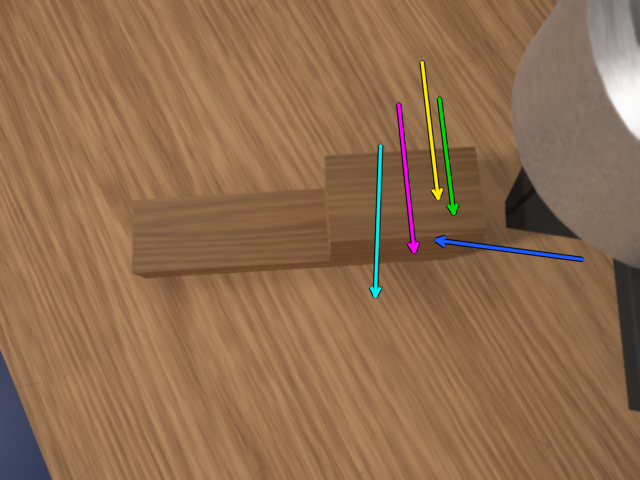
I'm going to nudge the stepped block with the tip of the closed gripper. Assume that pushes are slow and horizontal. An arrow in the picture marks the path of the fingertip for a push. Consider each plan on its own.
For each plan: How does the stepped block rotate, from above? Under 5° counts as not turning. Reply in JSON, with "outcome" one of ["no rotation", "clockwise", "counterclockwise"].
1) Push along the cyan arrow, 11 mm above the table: {"outcome": "clockwise"}
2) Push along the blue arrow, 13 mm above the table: {"outcome": "no rotation"}
